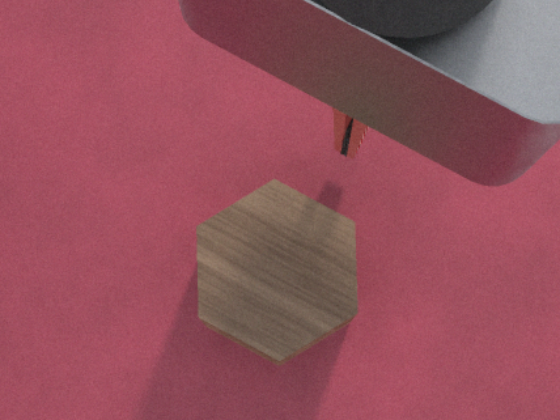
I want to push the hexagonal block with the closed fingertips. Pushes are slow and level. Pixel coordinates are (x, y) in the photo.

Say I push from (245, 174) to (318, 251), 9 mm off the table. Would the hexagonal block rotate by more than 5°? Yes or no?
Yes
